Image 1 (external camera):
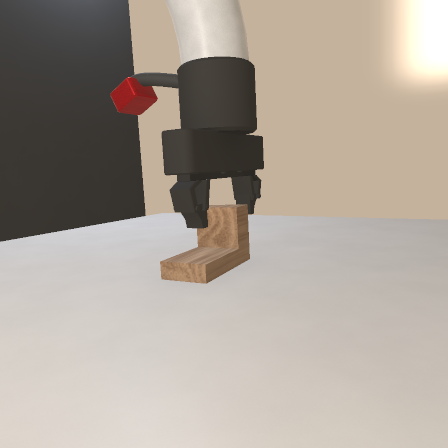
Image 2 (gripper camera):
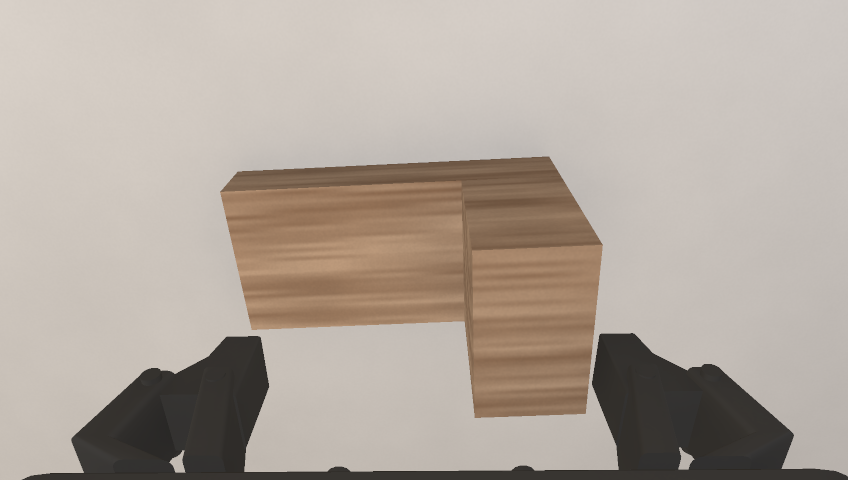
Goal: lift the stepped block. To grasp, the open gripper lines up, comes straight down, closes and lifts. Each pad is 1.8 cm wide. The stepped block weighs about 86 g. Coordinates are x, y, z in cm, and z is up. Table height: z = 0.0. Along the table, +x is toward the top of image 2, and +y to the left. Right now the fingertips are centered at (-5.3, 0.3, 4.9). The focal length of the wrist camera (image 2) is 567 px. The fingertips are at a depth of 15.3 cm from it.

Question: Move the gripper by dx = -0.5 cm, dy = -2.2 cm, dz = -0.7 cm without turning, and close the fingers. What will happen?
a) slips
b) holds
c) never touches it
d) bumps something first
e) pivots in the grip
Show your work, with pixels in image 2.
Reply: Open fingertips: (350, 360) and (664, 358)
Their height above the table: 4.2 cm
Way in: clear.
The fingers overlap it by 1.9 cm from their tips.
Width at the pads: 2.9 cm
Once gripped, the pads press on it head-on.
Weight: about 86 g
Center of mass: (443, 262), 2.9 cm horizontally from the middle of where it's gripped
The pads can hold that.
Answer: b

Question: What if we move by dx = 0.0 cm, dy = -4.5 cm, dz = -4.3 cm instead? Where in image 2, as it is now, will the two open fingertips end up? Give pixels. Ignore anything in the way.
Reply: (429, 281) and (694, 278)

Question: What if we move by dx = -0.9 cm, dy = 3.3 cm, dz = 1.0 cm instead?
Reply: (132, 414) and (472, 412)

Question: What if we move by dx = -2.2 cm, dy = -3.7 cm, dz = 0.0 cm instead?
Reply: (404, 423) and (715, 421)

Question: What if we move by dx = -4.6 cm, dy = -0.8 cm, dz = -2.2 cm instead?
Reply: (322, 428) and (583, 426)

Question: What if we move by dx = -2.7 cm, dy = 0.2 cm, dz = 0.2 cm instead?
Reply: (267, 441) and (576, 439)

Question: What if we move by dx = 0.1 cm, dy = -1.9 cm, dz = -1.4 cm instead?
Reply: (343, 329) and (648, 327)
